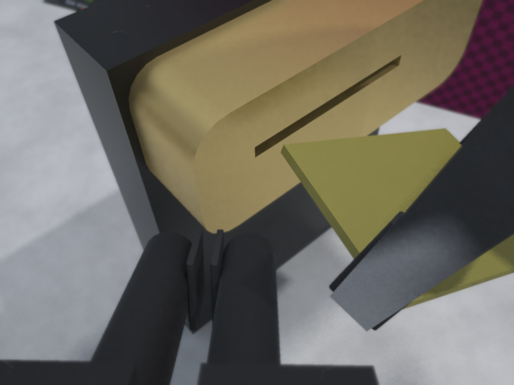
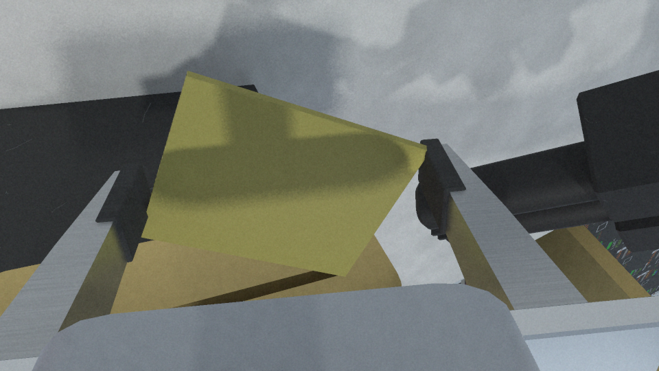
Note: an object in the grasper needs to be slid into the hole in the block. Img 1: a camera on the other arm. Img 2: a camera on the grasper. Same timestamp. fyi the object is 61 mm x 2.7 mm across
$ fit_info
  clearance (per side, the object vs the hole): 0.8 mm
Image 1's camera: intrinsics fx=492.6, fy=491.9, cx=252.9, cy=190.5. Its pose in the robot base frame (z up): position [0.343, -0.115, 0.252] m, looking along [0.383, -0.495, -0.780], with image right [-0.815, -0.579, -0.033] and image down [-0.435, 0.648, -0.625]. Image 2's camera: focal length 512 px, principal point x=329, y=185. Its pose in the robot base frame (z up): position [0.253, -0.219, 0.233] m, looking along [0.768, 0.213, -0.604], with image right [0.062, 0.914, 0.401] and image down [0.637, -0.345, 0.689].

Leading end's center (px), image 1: x=370, y=138
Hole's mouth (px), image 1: x=333, y=102
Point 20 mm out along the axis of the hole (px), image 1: x=383, y=137
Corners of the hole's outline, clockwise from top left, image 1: x=254, y=147, x=401, y=54, x=398, y=65, x=255, y=157
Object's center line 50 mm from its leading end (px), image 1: x=489, y=275
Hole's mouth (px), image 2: x=244, y=294
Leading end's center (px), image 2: x=249, y=255
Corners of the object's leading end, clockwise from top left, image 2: x=140, y=230, x=343, y=270, x=344, y=277, x=138, y=237
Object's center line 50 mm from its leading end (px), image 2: x=317, y=116
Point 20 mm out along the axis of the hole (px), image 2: x=248, y=254
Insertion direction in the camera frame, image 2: [-0.17, 0.70, 0.69]
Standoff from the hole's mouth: 1.65 cm
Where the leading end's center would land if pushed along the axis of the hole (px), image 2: x=246, y=287
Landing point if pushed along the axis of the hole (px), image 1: x=329, y=110

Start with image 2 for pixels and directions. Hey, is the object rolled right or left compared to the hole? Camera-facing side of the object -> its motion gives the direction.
Left

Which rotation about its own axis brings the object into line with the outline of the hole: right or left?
Right

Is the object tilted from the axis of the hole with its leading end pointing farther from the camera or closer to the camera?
Closer

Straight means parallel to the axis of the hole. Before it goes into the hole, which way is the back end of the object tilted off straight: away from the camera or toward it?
The back end is tilted 6° away from the camera.

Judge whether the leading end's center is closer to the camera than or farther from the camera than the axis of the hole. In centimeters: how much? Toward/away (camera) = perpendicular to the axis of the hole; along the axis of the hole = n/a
Farther, 0.26 cm

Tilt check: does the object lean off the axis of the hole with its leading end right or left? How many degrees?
Left, 14°

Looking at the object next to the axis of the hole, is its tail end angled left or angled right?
Right

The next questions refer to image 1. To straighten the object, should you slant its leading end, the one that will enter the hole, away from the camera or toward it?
toward

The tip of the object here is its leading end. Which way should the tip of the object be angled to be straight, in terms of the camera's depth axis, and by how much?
Toward the camera, 10°
